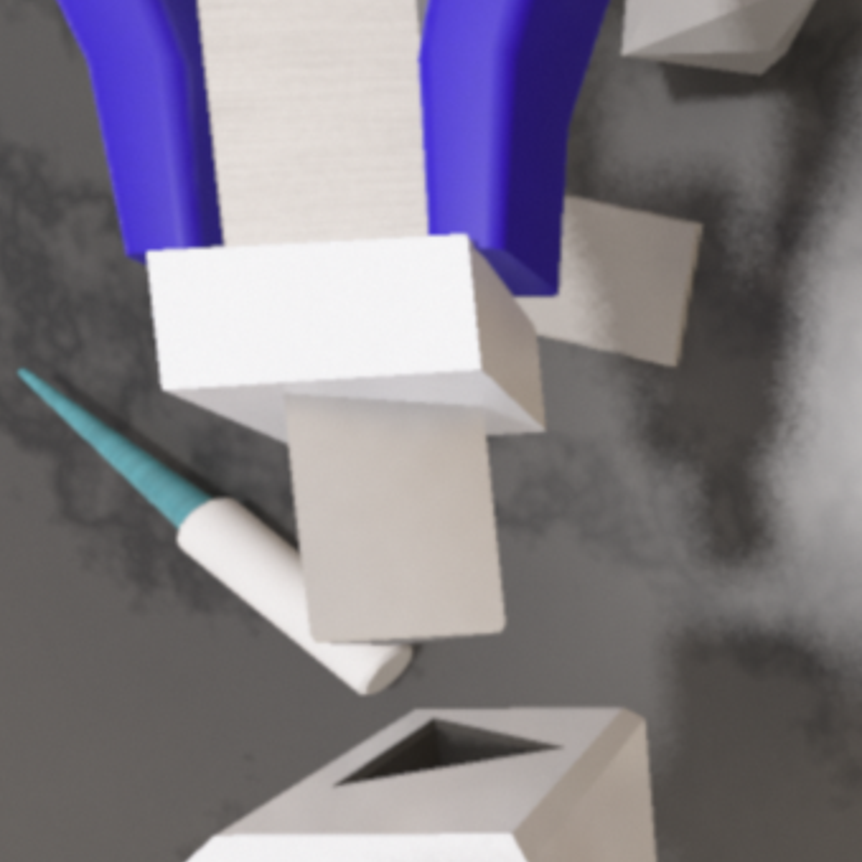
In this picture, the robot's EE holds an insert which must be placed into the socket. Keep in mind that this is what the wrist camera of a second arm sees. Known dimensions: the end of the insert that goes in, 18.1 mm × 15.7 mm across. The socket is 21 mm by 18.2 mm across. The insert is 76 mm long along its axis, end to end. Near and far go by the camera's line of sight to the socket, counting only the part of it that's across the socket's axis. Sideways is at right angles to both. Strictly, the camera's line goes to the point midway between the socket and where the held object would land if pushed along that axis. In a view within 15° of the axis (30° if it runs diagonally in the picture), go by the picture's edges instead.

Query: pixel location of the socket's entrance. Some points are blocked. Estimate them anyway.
(446, 748)

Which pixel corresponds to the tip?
(404, 640)

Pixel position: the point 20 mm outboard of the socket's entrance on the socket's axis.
(423, 575)

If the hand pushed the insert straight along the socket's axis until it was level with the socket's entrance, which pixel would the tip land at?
(421, 765)

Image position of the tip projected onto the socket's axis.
(430, 628)

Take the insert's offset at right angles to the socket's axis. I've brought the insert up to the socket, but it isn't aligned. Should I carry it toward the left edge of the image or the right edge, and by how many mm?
The right edge, 2.8 mm

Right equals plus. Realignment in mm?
2.8 mm

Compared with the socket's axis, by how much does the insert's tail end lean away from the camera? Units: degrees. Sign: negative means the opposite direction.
14

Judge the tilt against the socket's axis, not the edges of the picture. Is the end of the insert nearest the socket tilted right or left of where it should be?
left

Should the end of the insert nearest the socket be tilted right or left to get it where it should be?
right

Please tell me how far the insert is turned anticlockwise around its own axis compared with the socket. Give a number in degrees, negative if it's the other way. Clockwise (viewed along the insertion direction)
7

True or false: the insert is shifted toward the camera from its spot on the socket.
True
